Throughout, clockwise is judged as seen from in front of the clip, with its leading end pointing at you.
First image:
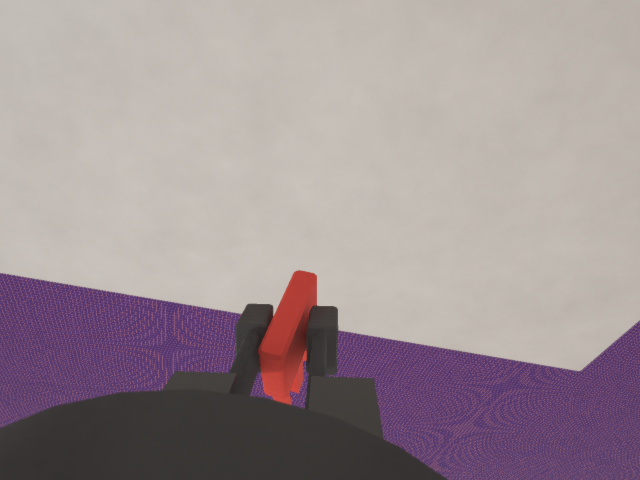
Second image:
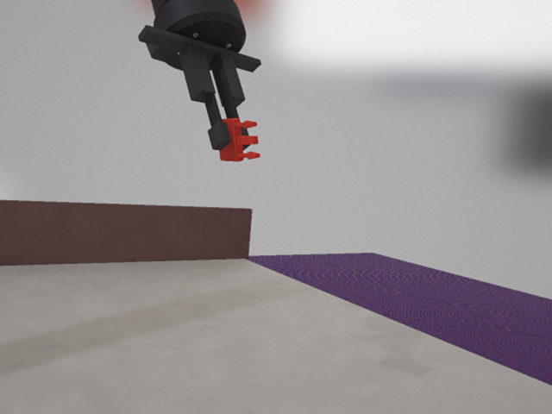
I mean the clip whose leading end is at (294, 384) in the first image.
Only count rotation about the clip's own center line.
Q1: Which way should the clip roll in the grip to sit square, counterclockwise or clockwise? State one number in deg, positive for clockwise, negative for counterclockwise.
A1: 14

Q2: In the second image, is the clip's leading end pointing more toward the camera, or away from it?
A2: toward
